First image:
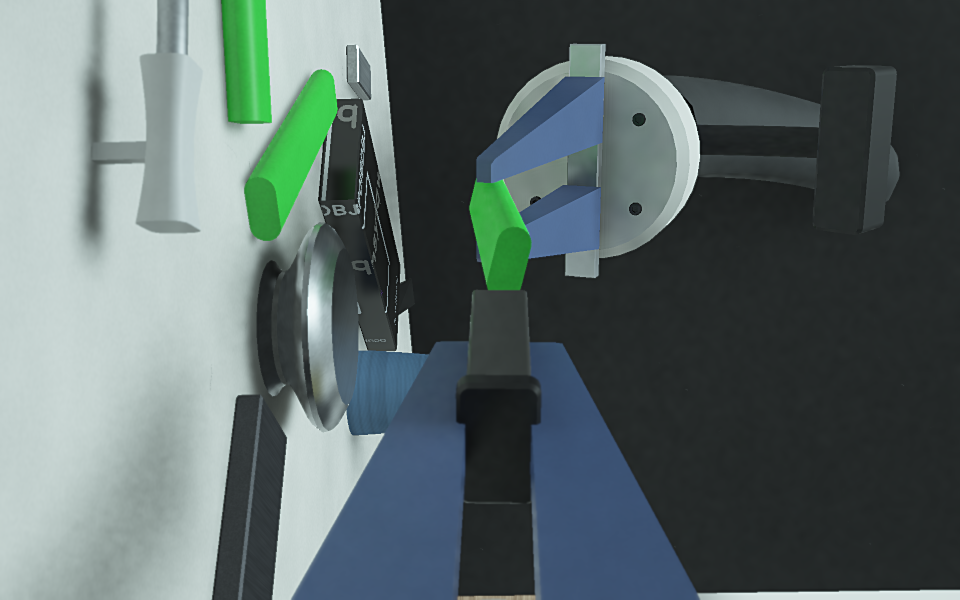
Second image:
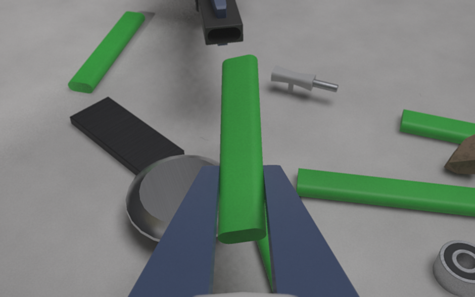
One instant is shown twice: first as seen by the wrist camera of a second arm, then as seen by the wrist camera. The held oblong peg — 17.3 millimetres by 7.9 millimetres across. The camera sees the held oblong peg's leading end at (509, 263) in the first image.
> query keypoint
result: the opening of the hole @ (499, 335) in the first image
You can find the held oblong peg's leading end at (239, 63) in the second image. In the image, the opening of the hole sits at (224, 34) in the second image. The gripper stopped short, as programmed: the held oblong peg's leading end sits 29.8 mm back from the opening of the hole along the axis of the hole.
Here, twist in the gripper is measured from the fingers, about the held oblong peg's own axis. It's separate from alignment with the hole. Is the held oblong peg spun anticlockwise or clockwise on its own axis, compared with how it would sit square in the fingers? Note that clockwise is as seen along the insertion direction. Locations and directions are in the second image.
Anticlockwise

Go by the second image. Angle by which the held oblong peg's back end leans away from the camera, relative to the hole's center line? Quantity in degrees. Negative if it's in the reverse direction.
+2

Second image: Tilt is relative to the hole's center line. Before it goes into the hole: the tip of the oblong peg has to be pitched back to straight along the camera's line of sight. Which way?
Away from the lens

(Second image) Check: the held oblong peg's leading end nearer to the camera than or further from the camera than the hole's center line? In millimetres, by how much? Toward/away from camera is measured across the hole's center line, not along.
Nearer, 1.4 mm

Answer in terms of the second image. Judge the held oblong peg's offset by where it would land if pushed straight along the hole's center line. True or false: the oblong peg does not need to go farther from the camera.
False

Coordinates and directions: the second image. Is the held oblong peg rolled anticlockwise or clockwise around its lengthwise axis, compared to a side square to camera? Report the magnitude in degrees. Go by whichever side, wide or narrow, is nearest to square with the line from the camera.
Anticlockwise, 14 deg

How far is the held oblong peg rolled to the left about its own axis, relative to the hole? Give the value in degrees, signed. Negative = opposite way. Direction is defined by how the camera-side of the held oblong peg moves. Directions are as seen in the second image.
+14
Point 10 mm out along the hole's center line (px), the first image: (499, 314)
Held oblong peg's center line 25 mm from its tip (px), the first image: (501, 240)
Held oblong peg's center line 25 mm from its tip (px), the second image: (240, 98)
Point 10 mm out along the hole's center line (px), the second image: (226, 45)
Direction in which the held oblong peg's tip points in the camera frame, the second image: [-0.01, -0.74, 0.67]
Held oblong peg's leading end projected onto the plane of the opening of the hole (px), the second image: (230, 30)
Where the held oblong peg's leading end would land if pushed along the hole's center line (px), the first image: (509, 319)

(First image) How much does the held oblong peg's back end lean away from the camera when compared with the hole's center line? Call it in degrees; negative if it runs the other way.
+8

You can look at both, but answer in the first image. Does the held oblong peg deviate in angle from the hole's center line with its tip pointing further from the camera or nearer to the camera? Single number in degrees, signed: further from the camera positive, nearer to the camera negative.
-8
